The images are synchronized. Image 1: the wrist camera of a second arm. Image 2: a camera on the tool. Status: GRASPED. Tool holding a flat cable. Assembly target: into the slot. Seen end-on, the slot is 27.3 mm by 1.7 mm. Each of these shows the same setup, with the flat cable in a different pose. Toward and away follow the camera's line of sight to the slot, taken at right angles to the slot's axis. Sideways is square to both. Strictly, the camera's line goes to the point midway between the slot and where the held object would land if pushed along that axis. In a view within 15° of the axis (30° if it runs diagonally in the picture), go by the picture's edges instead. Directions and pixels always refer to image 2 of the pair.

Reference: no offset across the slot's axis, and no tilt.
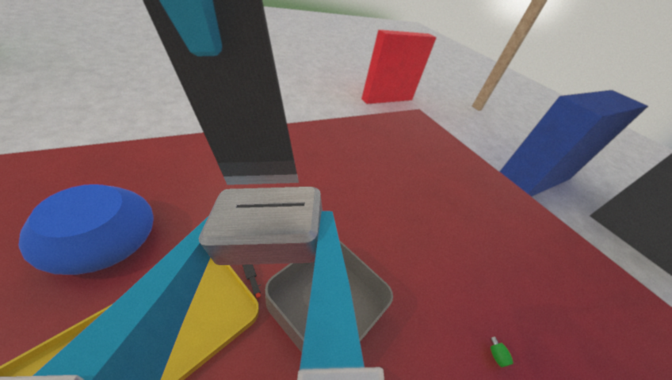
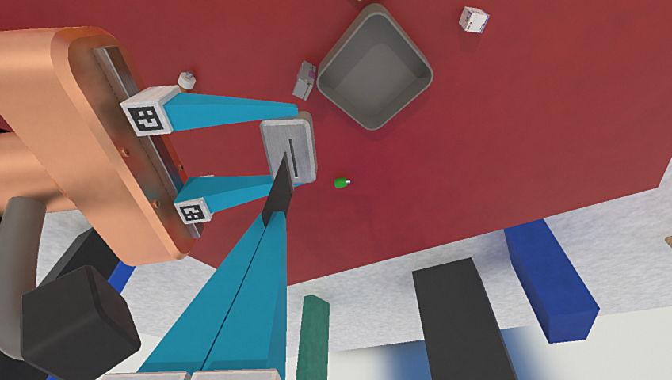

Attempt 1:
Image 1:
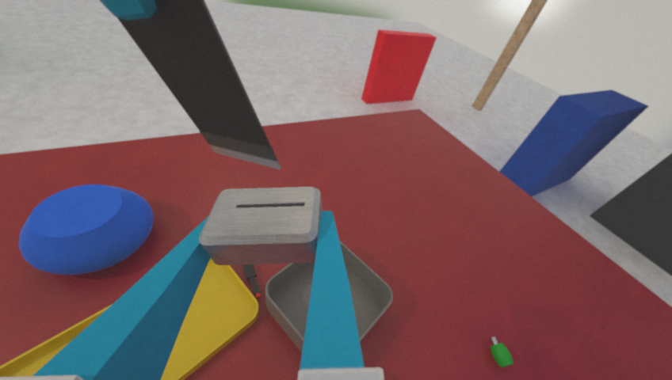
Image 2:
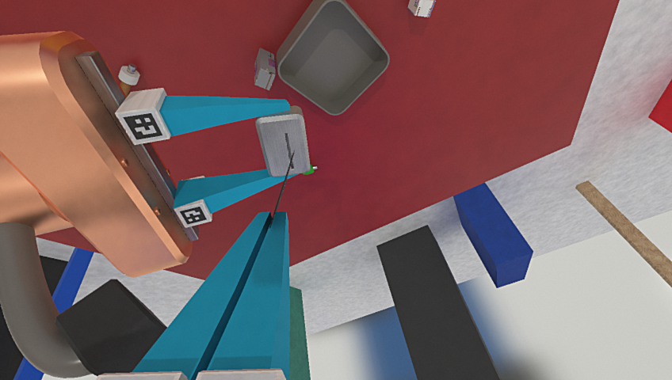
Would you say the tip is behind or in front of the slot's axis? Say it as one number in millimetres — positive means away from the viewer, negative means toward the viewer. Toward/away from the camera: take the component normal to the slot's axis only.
-2.3

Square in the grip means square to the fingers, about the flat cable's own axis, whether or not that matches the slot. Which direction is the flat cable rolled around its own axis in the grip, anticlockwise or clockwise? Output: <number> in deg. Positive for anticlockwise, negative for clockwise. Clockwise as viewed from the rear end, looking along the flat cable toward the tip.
-22

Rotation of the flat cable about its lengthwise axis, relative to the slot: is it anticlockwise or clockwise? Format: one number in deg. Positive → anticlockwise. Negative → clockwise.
-22
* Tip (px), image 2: (289, 168)

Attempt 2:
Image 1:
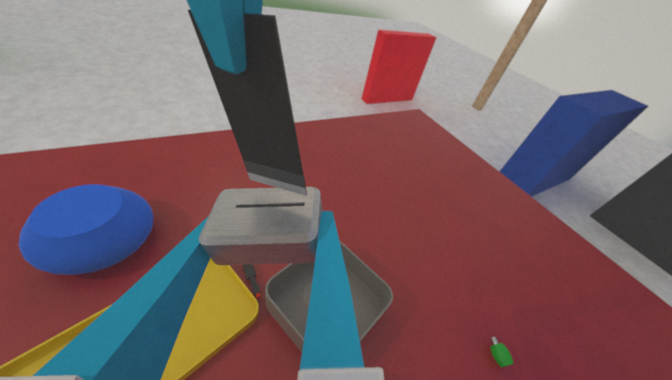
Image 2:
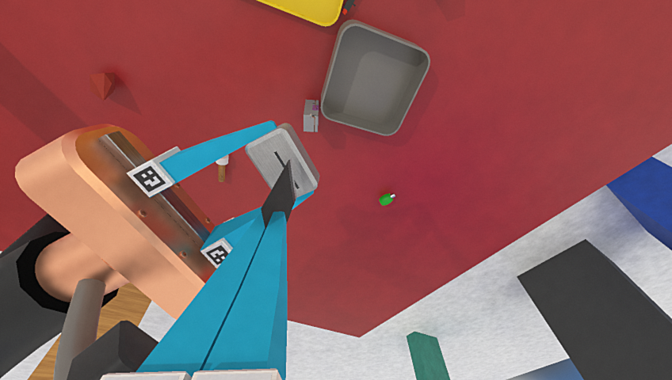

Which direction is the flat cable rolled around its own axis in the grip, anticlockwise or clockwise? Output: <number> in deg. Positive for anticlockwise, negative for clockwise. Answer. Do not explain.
0

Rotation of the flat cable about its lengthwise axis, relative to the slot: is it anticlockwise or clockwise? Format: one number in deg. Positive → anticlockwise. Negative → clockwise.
-24
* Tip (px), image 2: (293, 178)
